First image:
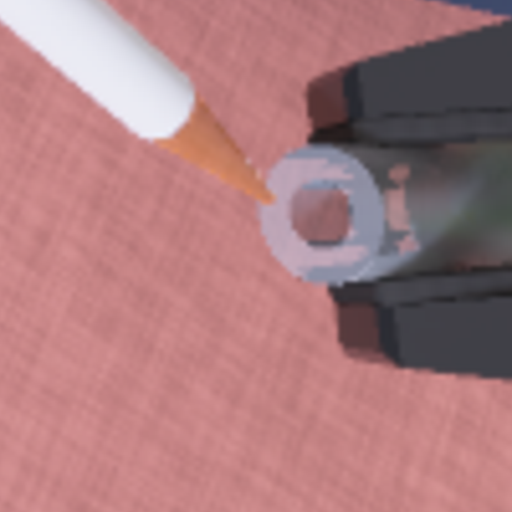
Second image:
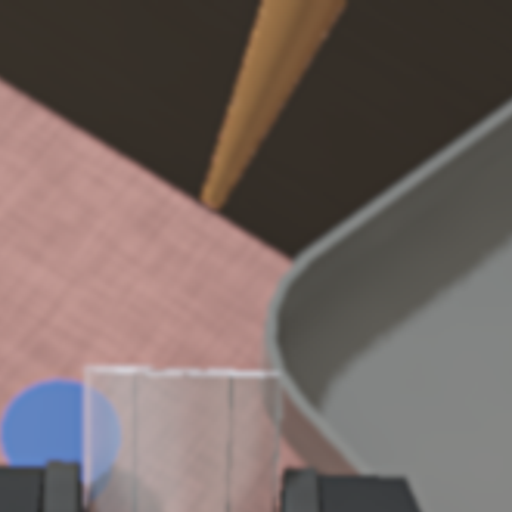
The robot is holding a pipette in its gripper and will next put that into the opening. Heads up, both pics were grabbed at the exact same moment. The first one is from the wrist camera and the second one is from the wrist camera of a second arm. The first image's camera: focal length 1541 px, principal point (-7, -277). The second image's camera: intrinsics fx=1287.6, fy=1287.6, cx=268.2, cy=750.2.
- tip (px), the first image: (270, 199)
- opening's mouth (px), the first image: (320, 214)
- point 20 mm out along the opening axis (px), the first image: (223, 219)
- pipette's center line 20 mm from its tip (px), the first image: (150, 95)
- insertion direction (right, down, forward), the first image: [0.56, 0.23, 0.79]
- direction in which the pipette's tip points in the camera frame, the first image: [0.58, 0.59, 0.56]
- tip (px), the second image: (210, 205)
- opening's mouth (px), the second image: (183, 371)
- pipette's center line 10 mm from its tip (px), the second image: (284, 41)
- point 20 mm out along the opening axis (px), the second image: (188, 8)
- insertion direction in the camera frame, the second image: [-0.03, 0.95, 0.30]
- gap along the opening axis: 9.7 mm
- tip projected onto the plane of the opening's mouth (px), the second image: (207, 372)
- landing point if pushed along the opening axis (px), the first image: (314, 197)

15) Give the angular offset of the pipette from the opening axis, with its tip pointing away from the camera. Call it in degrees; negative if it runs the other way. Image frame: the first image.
-4

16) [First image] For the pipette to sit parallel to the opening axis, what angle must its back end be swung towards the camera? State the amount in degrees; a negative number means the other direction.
4

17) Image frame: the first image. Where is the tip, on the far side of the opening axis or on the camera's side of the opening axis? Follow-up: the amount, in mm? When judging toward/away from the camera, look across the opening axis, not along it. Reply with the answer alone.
0.4 mm to the far side

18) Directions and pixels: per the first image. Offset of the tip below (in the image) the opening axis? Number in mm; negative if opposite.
-1.4
